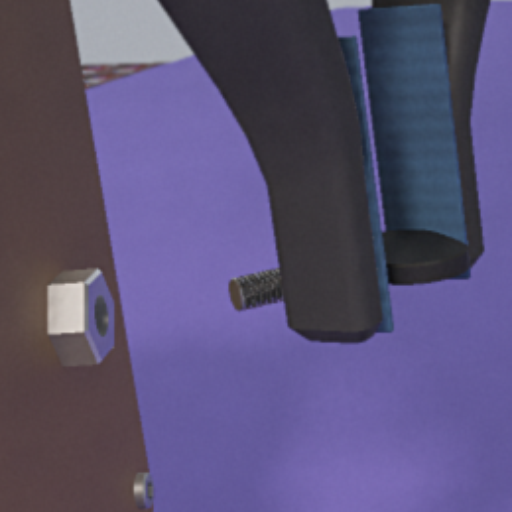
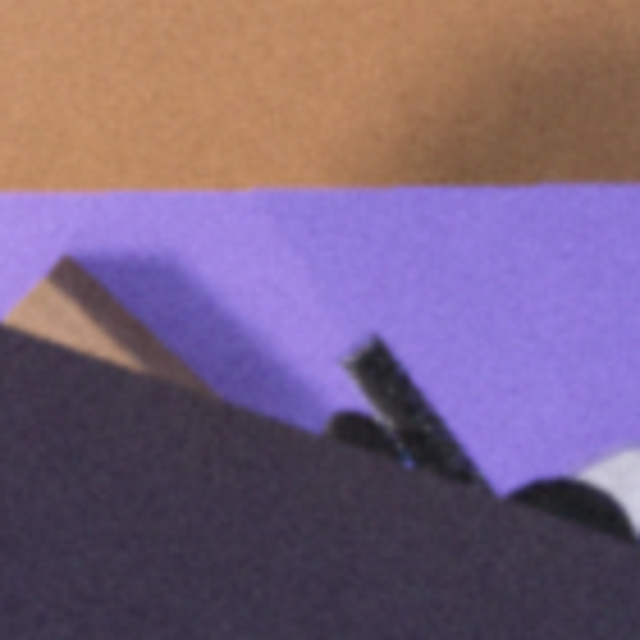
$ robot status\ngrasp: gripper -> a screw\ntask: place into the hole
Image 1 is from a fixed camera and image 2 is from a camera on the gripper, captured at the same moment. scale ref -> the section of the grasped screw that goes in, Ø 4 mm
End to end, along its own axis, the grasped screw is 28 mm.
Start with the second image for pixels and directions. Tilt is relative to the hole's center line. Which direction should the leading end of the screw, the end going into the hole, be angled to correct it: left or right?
right
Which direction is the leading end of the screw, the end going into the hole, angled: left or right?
left
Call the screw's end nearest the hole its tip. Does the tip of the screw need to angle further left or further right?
Further right
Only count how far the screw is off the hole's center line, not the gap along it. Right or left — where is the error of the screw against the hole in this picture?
Left
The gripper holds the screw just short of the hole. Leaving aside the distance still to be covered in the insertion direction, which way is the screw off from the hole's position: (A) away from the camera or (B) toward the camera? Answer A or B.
B
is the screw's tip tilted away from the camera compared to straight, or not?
yes
